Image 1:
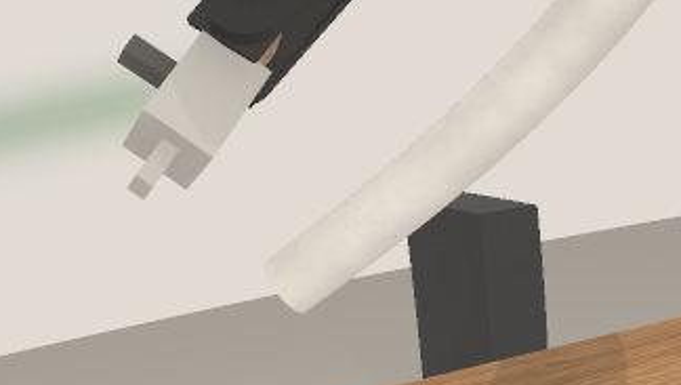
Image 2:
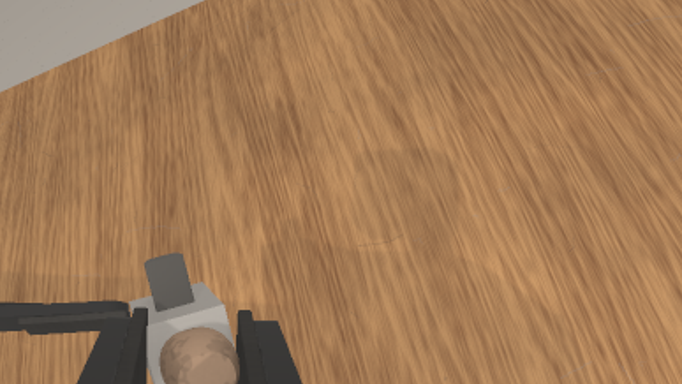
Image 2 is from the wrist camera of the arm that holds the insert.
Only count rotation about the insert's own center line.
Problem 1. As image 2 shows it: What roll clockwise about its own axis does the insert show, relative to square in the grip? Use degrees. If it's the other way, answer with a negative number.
-16
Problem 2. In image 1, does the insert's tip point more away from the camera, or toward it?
Toward
